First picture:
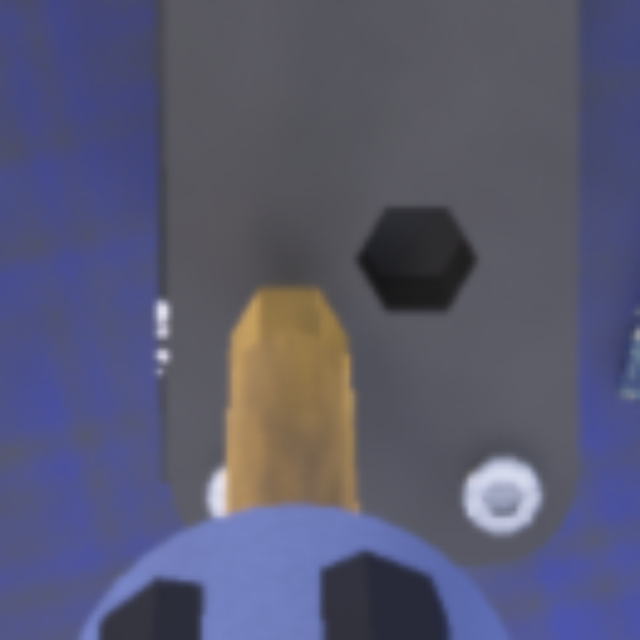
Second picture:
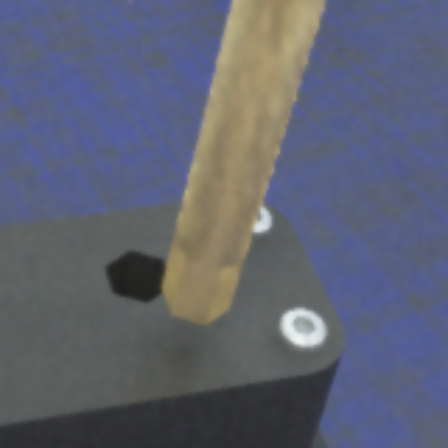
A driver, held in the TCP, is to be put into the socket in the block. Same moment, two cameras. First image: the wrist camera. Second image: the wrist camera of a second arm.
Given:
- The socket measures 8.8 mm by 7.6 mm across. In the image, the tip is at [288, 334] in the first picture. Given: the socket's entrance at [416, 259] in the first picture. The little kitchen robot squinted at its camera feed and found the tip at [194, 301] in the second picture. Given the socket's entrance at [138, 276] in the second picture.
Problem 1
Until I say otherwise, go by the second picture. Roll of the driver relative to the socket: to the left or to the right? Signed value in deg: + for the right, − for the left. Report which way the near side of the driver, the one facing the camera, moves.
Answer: 0
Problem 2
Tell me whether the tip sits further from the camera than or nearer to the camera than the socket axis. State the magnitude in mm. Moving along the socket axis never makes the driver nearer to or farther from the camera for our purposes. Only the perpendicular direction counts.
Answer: 7 mm nearer
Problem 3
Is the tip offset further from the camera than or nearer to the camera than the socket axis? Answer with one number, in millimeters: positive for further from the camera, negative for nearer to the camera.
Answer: -7
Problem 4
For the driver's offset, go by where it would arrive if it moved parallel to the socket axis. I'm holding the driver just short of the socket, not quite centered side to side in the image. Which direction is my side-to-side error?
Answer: Rightward.
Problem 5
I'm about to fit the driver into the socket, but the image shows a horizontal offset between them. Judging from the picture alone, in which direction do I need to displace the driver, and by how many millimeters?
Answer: Left, 7 mm.
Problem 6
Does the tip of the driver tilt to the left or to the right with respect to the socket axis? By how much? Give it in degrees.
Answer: 4 degrees left
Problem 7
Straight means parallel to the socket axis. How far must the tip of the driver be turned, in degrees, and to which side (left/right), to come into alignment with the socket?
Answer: 4 degrees, right
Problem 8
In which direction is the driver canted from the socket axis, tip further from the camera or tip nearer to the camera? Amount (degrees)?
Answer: 2 degrees nearer
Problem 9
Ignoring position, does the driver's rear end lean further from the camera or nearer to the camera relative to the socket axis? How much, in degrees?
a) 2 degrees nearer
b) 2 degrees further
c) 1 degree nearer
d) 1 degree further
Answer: b
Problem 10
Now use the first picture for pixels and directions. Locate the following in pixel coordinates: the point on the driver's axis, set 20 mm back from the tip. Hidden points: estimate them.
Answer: [290, 453]
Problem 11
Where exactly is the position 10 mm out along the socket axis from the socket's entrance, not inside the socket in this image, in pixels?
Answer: [423, 299]
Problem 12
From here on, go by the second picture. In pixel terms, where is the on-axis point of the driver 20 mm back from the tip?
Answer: [230, 172]
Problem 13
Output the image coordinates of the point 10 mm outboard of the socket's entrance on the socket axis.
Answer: [145, 219]
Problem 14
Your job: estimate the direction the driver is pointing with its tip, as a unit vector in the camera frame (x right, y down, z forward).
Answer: [-0.12, 0.78, 0.62]
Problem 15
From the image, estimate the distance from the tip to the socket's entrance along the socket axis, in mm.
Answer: 5
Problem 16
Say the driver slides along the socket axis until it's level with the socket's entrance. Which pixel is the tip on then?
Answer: [189, 329]
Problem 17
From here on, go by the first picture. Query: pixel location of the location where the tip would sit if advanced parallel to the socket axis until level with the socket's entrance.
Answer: [288, 313]
